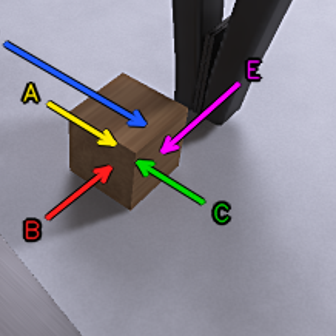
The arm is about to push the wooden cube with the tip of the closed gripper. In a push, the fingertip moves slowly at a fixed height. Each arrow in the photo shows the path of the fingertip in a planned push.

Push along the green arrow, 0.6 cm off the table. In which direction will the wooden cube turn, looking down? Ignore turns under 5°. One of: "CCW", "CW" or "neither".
neither
